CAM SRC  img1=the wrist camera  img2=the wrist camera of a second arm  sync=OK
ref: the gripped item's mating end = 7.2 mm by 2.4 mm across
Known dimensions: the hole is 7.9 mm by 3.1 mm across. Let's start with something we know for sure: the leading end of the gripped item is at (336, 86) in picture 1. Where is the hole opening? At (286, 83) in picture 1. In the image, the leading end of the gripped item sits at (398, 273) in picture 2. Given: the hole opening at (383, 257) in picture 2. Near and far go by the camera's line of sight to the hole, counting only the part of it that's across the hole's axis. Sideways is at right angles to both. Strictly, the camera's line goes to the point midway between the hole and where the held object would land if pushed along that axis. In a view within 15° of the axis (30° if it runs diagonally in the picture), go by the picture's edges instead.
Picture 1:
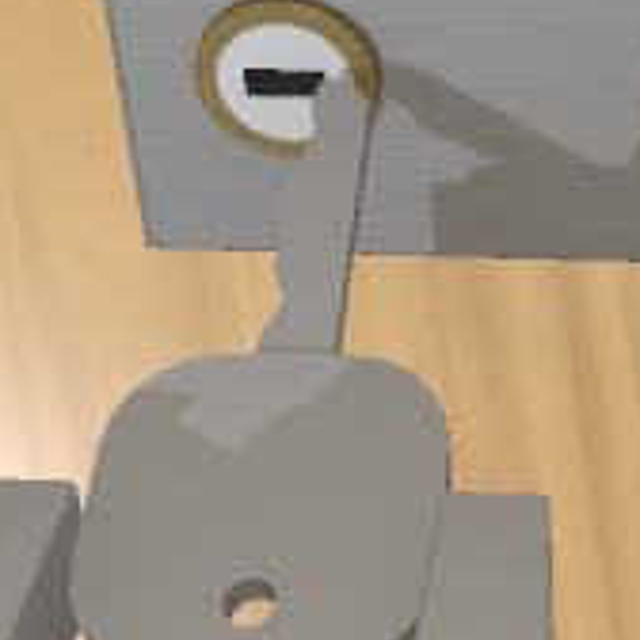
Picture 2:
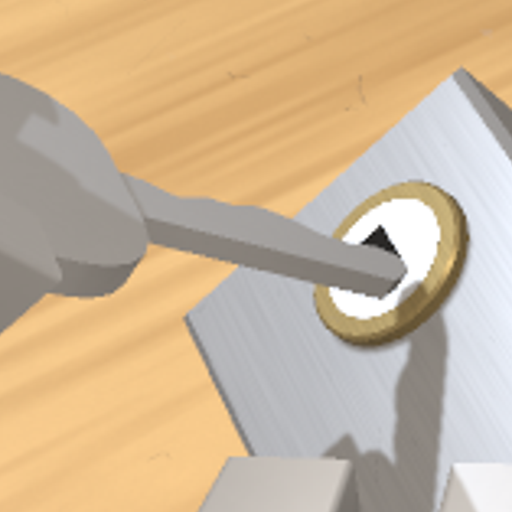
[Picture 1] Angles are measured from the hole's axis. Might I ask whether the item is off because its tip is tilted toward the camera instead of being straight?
Yes

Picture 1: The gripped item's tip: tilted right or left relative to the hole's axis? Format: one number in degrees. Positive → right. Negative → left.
-7.7

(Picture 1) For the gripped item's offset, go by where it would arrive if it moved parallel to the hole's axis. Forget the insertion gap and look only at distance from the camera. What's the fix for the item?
Move it away from the camera.

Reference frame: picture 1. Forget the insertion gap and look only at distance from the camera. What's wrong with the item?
Too close to the camera.
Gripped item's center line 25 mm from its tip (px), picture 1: (302, 302)
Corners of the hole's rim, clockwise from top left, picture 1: (242, 68), (325, 70), (328, 98), (246, 95)
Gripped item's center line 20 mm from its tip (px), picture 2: (226, 229)
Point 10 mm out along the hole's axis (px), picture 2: (320, 212)
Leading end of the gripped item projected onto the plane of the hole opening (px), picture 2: (411, 282)
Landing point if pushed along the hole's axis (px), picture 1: (340, 75)

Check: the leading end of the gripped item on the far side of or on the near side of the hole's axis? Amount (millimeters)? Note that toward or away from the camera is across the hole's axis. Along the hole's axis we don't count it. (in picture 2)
5.4 mm to the near side
